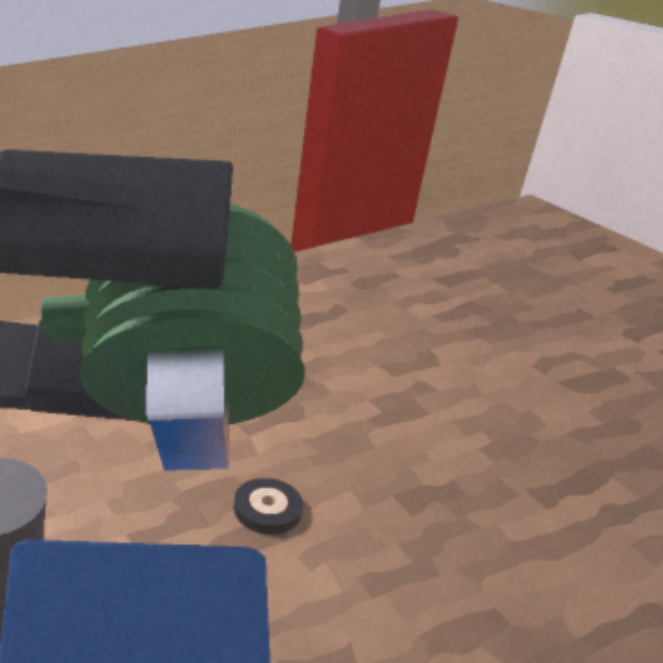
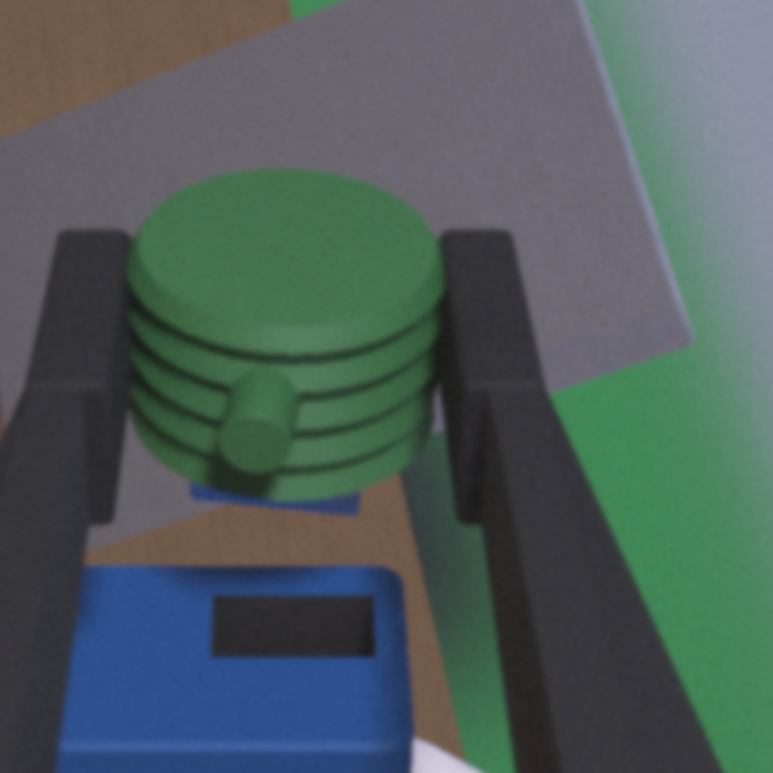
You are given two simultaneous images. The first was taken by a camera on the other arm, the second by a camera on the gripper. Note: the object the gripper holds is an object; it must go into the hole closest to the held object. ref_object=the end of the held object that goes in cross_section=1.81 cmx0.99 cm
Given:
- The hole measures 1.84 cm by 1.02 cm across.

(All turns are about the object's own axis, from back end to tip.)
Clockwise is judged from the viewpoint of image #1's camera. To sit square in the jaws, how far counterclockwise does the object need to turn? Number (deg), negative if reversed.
-7
